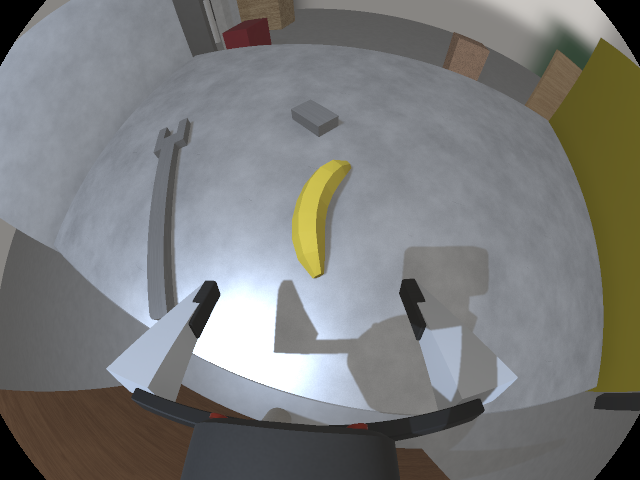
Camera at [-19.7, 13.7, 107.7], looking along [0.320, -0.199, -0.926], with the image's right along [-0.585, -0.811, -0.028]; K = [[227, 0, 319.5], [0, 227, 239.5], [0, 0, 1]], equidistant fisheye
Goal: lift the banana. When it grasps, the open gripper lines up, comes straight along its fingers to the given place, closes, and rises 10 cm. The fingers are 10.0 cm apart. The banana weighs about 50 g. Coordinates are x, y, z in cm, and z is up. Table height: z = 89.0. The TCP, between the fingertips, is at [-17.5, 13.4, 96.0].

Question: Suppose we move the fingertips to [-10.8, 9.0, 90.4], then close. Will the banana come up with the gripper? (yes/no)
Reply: yes
